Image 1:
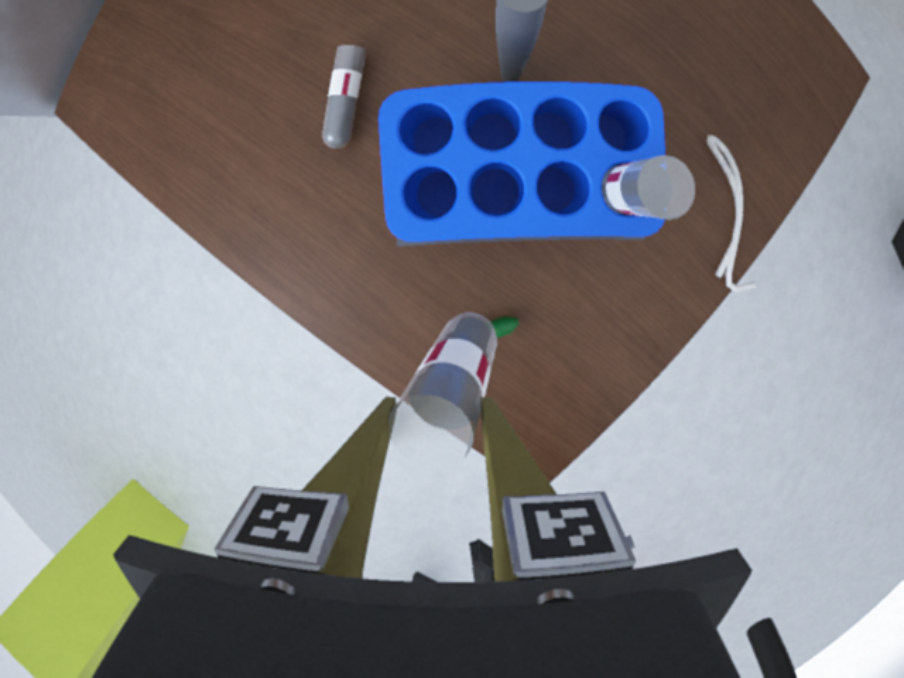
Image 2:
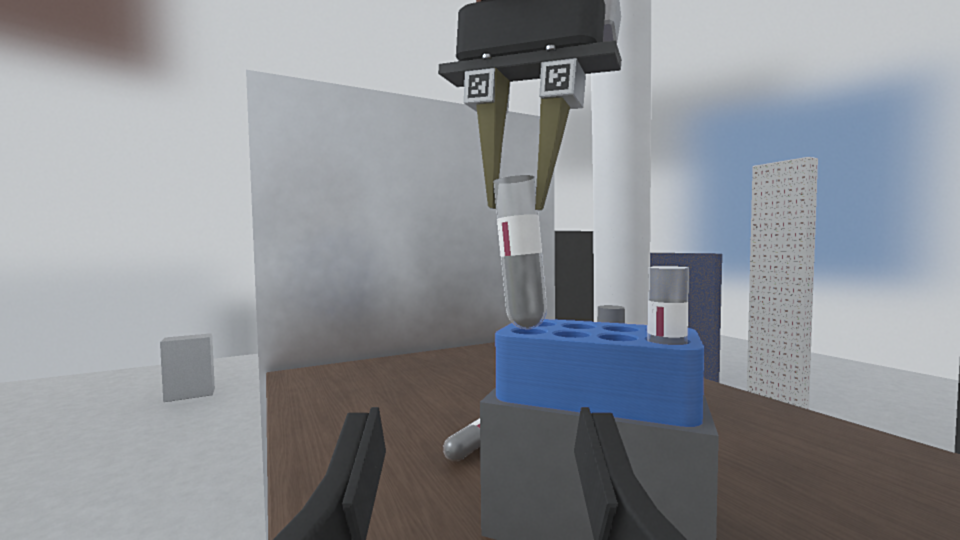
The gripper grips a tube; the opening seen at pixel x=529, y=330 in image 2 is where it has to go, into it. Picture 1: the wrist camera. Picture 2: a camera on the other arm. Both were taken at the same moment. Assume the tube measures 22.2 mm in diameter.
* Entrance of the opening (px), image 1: (429, 192)
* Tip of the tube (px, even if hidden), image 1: (472, 331)
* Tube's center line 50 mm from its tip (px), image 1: (451, 381)
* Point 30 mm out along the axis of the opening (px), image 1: (417, 191)
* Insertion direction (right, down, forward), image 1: [0.08, -0.33, 0.94]
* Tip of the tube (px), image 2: (528, 328)
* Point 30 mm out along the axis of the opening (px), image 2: (529, 287)
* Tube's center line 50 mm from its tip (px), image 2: (519, 236)
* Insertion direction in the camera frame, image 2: [0.01, 1.00, 0.06]
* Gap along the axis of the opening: 13.7 mm
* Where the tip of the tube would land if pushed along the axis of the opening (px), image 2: (528, 353)
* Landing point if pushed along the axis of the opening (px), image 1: (474, 322)
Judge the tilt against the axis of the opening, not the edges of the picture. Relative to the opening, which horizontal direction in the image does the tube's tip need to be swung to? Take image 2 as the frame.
Left
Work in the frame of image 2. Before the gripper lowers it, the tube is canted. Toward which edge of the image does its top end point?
Left
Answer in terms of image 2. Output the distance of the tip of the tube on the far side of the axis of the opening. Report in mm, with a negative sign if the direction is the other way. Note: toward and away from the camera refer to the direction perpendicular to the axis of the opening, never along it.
-61.8
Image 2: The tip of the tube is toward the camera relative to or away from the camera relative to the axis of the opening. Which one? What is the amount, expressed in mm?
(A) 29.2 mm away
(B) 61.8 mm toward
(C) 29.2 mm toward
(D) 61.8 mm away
B
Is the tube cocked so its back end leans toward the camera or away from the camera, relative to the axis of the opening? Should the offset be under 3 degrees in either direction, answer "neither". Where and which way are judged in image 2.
neither
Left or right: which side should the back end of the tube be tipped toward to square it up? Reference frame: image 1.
Right
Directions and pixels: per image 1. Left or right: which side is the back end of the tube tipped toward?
Left
